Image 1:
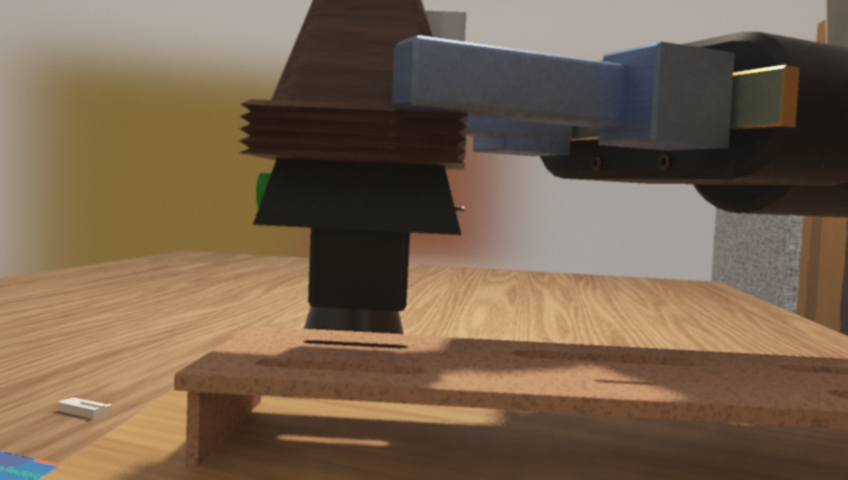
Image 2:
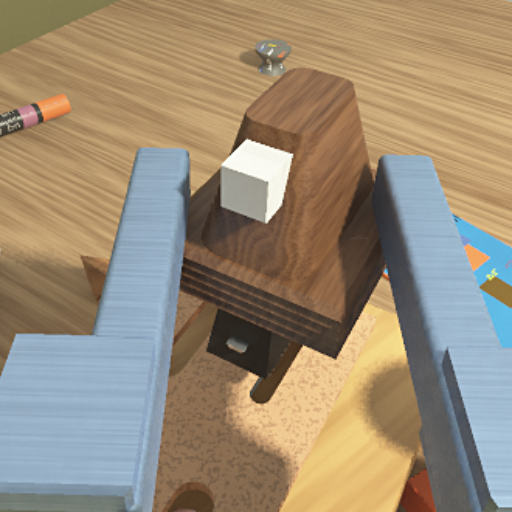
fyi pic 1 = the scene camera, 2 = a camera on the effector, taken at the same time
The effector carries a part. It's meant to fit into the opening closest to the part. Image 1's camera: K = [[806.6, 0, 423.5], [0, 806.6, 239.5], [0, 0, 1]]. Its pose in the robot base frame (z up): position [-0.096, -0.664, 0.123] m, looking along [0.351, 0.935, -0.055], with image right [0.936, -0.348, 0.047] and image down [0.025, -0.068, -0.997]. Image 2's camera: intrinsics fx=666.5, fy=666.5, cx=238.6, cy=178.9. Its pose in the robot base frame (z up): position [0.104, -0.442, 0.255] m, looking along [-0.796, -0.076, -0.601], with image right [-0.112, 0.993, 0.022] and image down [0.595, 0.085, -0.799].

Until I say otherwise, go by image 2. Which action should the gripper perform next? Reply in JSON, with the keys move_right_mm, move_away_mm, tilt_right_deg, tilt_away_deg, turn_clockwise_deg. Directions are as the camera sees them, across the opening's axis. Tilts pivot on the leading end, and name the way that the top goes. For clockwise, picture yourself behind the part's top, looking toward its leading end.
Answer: {"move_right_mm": 0.0, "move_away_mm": -0.1, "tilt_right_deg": 0, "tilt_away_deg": 0, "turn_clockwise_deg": 0}
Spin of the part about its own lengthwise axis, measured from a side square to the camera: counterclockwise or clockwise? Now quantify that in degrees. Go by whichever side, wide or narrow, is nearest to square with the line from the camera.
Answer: Clockwise, 22 deg
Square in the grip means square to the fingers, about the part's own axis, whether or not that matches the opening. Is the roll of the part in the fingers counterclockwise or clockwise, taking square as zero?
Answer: Clockwise
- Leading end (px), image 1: (356, 308)
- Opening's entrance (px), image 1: (355, 344)
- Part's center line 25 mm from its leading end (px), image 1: (360, 221)
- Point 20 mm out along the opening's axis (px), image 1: (358, 275)
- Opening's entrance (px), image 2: (277, 366)
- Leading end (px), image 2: (279, 345)
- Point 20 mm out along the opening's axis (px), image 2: (281, 325)
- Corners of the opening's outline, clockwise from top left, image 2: (288, 331), (307, 339), (265, 406), (246, 397)
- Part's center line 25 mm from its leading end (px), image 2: (284, 289)
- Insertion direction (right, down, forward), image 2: [-0.02, 0.80, 0.60]
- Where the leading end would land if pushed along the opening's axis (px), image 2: (278, 366)
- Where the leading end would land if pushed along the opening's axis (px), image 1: (355, 344)
